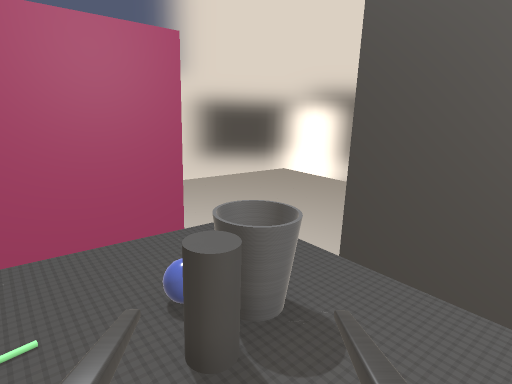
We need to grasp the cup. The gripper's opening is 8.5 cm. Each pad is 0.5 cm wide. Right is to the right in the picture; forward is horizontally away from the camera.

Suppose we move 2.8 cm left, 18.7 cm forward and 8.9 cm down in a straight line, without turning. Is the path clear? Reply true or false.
false
